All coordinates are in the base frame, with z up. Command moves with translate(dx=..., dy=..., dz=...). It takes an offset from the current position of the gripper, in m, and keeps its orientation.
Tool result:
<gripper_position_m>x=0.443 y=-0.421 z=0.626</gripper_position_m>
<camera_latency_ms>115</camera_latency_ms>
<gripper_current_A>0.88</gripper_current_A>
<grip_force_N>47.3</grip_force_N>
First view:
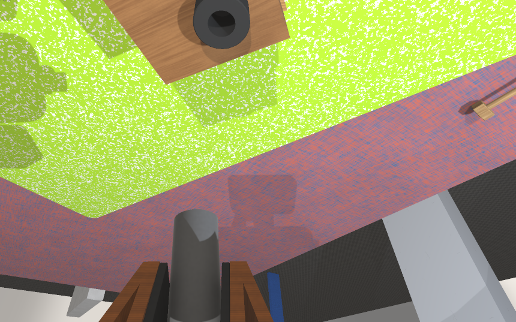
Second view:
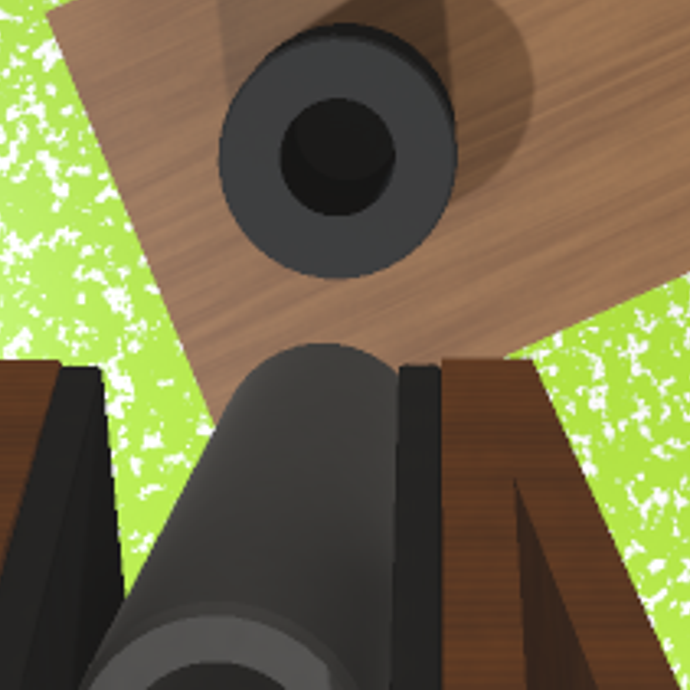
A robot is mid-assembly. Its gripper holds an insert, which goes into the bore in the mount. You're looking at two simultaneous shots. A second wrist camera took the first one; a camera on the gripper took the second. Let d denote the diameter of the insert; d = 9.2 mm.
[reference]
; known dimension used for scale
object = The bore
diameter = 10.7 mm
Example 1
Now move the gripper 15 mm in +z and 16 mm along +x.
translate(dx=0.016, dy=0.000, dz=0.015)
